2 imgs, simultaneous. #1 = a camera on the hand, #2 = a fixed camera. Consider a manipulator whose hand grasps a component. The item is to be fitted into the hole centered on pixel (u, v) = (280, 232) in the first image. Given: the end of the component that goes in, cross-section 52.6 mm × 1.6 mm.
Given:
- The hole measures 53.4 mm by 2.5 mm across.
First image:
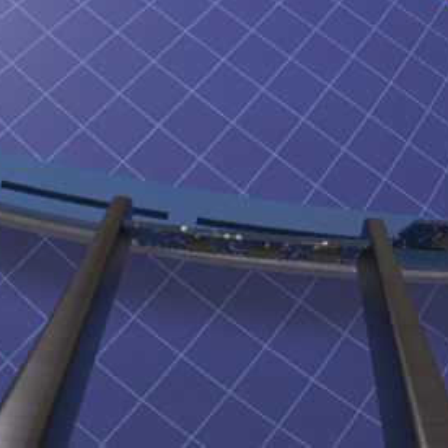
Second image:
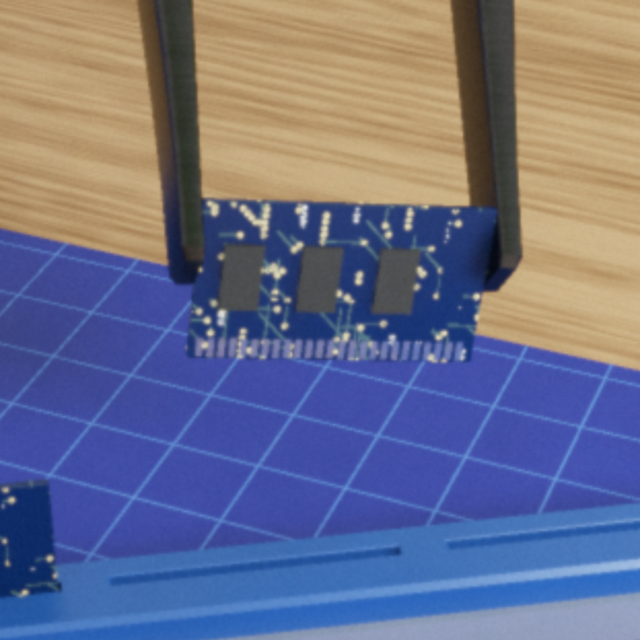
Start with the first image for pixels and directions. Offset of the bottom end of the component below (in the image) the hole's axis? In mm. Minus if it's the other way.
+16
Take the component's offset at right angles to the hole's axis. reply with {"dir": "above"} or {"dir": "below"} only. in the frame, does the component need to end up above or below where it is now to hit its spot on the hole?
{"dir": "above"}
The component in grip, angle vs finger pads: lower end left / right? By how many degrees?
0 degrees
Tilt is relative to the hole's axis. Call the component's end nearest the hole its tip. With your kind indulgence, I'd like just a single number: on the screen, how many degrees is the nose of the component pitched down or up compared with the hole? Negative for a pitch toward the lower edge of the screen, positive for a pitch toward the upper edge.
+7°
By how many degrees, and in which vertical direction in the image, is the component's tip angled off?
7° up
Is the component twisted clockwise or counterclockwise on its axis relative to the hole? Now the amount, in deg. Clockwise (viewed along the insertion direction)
Counterclockwise, 1 degree
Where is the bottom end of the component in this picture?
(242, 254)
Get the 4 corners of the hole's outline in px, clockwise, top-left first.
(197, 217), (360, 237), (360, 244), (196, 224)
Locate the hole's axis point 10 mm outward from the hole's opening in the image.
(288, 223)
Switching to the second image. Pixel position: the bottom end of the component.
(329, 358)
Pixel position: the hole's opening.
(255, 564)
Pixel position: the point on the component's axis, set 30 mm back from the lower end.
(351, 204)
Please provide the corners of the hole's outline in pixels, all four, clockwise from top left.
(109, 576), (398, 545), (401, 553), (110, 585)
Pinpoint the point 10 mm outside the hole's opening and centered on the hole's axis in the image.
(255, 522)
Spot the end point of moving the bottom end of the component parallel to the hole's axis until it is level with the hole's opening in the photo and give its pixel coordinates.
(327, 496)
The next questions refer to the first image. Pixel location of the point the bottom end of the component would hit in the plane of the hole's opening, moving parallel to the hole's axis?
(223, 279)
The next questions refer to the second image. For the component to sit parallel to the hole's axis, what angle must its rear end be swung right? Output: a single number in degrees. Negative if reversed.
-6
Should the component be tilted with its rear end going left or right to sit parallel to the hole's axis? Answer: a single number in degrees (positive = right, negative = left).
-6
